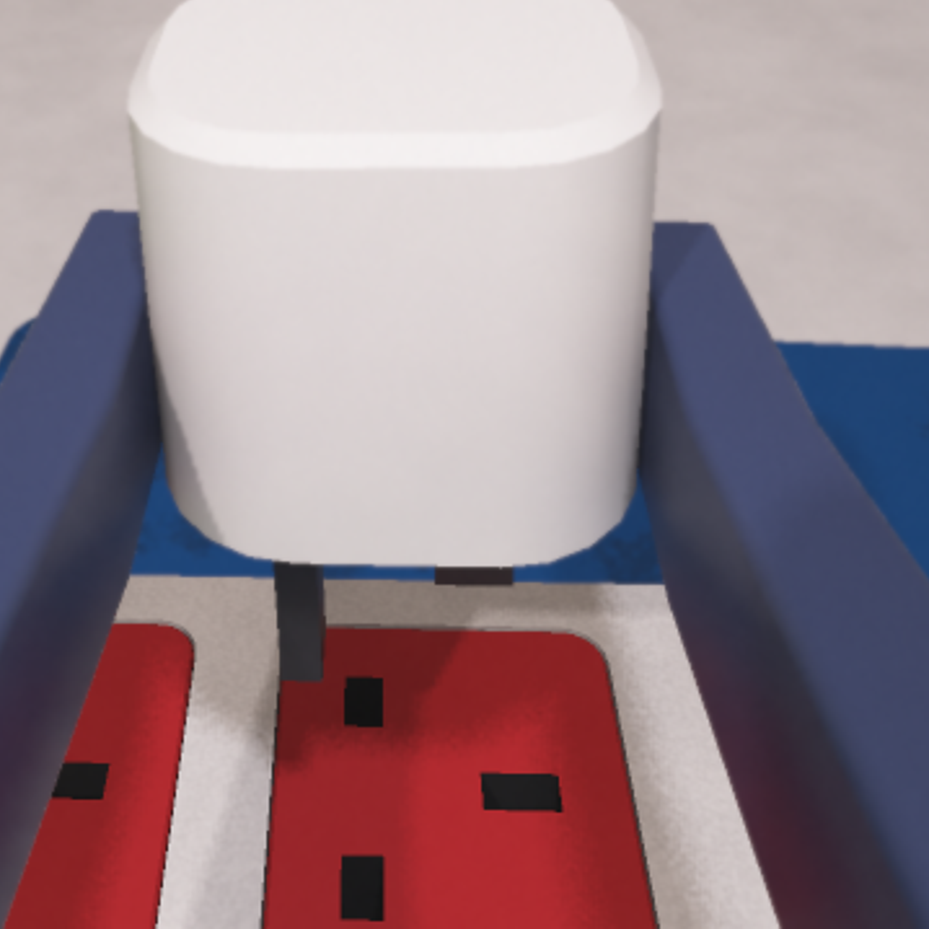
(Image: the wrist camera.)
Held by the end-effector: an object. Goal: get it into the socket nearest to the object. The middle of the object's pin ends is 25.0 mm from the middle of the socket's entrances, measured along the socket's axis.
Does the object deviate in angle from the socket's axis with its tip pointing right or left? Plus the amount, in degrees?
Right, 1 degree
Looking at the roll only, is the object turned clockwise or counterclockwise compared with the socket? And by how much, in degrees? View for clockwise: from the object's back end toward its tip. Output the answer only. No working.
Clockwise, 1 degree
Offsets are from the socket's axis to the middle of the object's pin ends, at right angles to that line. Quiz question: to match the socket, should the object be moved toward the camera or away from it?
Toward it
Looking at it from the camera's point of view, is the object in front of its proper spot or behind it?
behind
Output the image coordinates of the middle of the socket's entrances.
[451, 790]
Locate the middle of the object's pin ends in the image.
[401, 572]
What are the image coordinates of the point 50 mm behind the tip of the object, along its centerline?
[393, 156]
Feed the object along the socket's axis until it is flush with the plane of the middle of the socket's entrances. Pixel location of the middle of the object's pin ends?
[400, 744]
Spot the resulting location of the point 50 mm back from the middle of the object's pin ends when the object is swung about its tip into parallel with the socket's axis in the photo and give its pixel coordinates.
[402, 152]
